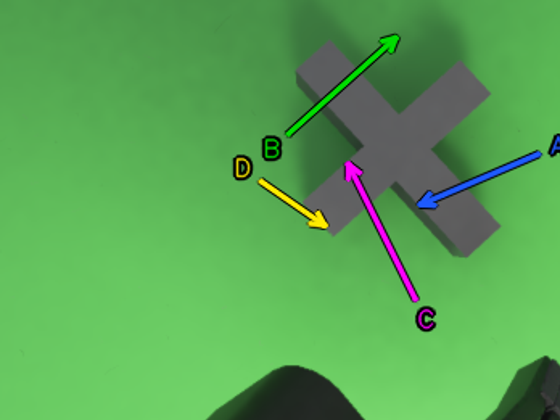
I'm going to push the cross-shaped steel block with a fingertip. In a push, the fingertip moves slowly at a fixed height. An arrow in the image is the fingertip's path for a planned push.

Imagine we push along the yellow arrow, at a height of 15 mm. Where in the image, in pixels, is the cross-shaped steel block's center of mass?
(393, 151)

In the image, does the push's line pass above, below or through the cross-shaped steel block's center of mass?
Below it

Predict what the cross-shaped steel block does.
It slides, and turns counterclockwise by about 20° (seen from above).
